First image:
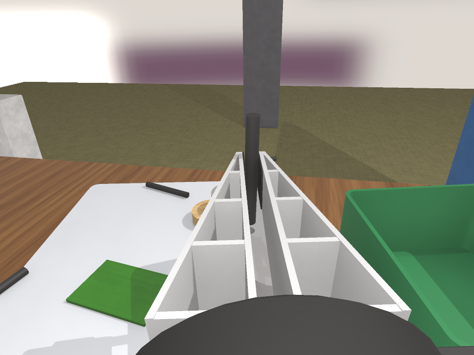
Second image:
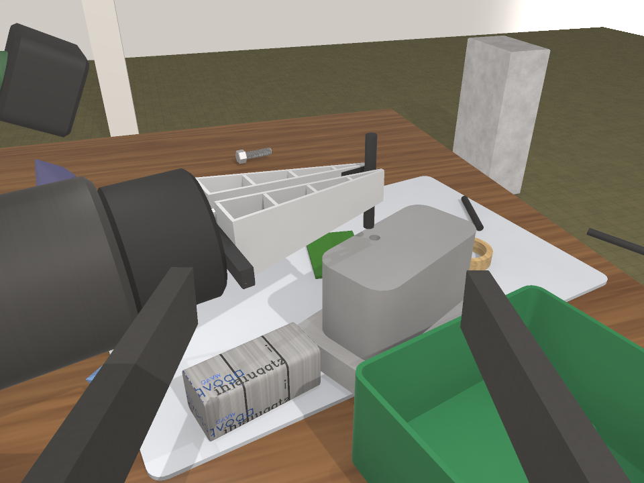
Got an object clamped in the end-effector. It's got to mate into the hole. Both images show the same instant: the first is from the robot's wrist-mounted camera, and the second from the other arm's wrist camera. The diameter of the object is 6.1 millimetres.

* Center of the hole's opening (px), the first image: [248, 230]
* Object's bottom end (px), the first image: [249, 221]
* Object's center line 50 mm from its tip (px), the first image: [252, 124]
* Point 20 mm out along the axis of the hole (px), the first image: [248, 197]
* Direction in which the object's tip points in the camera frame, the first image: [-0.01, 0.87, 0.49]
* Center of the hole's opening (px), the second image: [374, 237]
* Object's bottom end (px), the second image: [368, 226]
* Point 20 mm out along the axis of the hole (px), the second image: [376, 206]
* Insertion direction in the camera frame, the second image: [0.00, 0.86, 0.52]
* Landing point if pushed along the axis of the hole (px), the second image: [367, 239]
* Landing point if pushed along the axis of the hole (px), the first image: [249, 236]
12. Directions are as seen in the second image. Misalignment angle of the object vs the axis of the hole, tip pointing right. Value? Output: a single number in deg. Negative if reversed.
1
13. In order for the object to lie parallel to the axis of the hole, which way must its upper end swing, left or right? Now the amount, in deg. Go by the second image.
Right, 1°
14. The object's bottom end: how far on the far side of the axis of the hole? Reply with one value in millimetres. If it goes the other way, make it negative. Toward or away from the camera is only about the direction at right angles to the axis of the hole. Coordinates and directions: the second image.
-3.0
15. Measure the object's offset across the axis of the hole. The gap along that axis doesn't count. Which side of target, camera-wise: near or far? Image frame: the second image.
Near.
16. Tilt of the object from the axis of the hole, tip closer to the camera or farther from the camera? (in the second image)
Farther
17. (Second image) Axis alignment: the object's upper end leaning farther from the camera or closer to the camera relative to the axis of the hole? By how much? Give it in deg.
Closer, 3°
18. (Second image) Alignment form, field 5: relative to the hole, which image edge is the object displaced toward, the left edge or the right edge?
Left edge
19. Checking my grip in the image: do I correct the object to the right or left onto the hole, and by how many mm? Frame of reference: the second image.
Right, 3.7 mm
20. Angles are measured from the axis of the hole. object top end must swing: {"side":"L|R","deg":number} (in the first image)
{"side":"L","deg":2}
